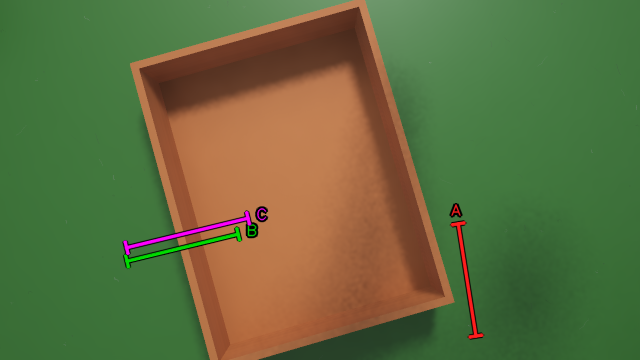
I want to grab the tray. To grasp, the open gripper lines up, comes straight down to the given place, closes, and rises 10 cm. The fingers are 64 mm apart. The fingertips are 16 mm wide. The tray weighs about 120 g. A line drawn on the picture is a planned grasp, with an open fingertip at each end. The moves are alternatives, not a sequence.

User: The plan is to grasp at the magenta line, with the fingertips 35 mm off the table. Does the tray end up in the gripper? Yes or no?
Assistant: No

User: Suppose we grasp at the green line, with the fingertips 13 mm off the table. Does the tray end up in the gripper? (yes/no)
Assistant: yes
